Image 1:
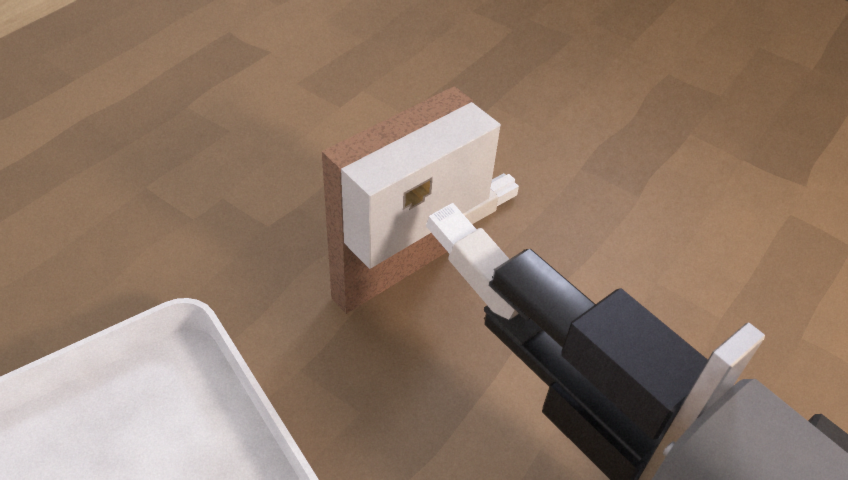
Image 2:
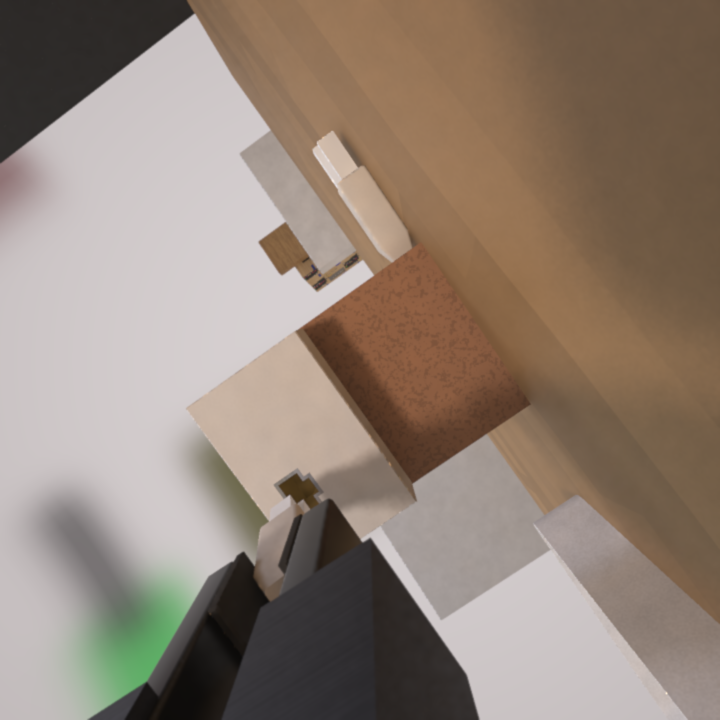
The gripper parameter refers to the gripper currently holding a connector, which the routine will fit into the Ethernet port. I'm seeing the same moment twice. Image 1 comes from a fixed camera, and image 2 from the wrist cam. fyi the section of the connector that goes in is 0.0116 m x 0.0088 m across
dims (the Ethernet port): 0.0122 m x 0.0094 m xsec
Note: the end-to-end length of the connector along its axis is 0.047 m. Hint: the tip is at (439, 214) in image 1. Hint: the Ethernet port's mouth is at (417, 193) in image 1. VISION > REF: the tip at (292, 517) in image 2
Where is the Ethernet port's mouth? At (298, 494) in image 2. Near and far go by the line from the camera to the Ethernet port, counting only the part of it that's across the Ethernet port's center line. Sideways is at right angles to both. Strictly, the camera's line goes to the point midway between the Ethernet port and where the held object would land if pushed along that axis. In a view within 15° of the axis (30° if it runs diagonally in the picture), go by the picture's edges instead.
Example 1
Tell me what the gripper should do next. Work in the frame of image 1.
Tilt the connector's tail end 7 deg up in the image and 9 deg closer to the camera, pivoting on its tip. Move the connector 1.4 mm farther from the camera. Then slide it straight in.
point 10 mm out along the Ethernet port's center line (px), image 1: (434, 208)
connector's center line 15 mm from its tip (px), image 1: (464, 242)
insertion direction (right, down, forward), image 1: [-0.64, -0.60, 0.48]
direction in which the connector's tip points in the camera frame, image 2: [-0.15, 0.00, 0.99]
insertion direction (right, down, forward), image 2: [0.01, -0.10, 1.00]
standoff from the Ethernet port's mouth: 13.9 mm
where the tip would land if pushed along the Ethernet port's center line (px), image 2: (298, 499)
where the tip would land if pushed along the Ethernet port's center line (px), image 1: (415, 192)
